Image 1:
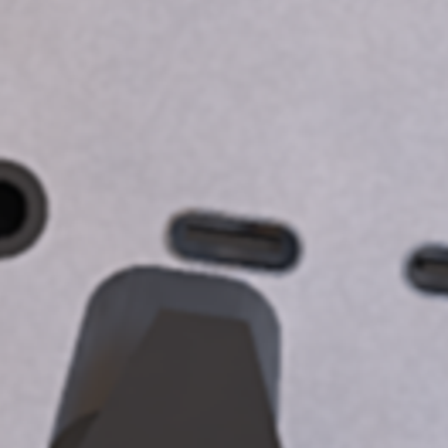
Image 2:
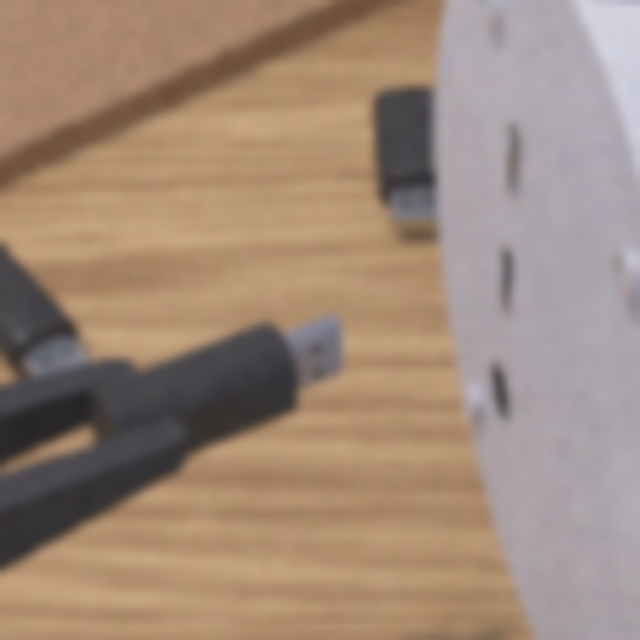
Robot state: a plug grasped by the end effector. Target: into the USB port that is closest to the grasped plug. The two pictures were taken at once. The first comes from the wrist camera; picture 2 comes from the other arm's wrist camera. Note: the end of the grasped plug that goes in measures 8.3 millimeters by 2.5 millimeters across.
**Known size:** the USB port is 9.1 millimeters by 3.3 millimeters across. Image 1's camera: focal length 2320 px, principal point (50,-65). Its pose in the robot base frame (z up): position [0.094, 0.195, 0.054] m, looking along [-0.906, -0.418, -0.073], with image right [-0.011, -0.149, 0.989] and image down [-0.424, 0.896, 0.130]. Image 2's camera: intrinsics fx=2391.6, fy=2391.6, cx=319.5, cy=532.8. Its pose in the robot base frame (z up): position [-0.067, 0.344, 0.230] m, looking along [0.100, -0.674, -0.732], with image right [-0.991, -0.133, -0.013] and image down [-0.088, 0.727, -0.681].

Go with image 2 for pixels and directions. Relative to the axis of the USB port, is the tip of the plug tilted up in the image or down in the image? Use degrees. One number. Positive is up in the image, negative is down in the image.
+11
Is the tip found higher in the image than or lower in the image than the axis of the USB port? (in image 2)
Lower
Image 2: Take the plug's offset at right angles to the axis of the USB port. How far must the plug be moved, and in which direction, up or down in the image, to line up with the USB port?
3 mm up
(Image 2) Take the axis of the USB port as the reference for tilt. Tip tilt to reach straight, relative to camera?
11° toward the camera.
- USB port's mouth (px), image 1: (234,242)
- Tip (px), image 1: (188,289)
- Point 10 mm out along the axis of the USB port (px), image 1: (236,252)
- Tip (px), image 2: (338,343)
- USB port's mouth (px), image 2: (507,282)
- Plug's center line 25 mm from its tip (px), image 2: (131,427)
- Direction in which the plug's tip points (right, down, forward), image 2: [0.87, -0.38, 0.32]
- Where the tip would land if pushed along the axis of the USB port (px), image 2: (511,313)
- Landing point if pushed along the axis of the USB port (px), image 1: (190,265)
